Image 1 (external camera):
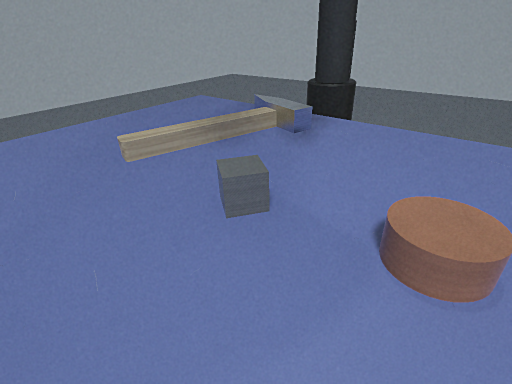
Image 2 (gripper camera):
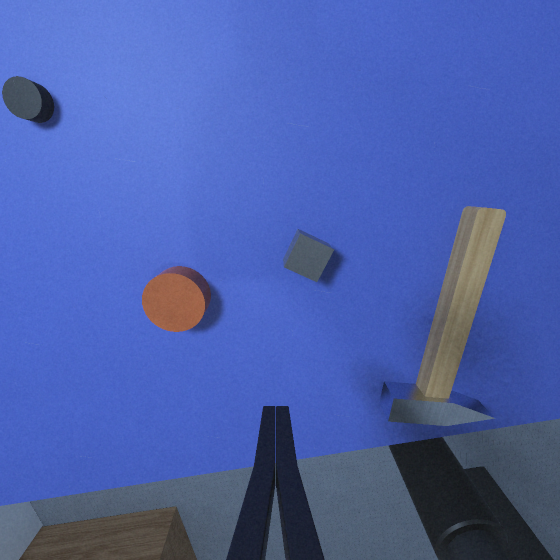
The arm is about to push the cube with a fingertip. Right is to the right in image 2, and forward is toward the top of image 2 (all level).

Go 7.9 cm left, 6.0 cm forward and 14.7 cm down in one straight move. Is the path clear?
Yes.
